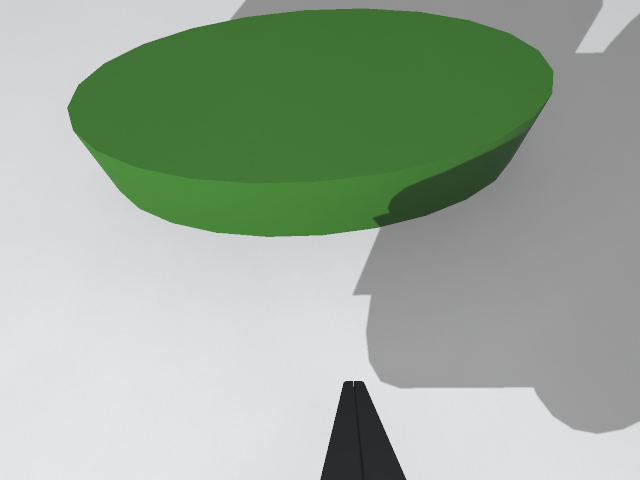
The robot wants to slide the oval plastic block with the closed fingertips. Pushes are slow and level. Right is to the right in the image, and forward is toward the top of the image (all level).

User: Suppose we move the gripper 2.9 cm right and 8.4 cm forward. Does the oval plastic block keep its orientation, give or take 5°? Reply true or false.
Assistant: false
